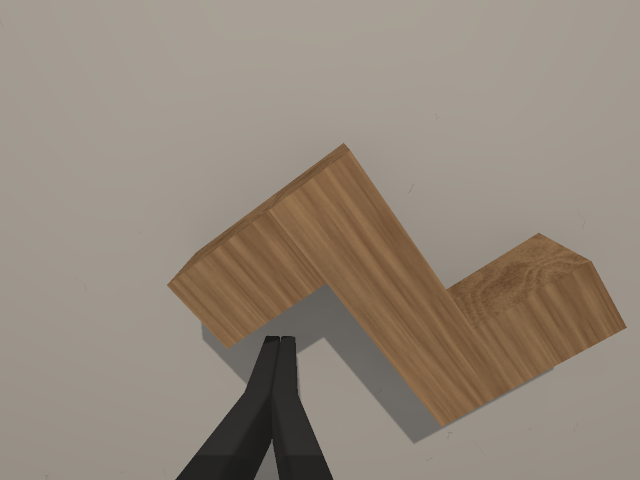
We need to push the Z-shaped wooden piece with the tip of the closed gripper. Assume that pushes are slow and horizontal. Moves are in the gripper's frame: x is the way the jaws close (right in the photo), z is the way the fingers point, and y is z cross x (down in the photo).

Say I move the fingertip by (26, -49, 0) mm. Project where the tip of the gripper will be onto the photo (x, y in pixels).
(377, 209)

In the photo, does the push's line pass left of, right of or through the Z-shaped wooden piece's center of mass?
Left of it

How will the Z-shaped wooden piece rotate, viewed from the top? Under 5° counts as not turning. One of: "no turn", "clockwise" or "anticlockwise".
clockwise

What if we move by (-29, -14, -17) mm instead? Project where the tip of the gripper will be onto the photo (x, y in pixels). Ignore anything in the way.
(157, 354)
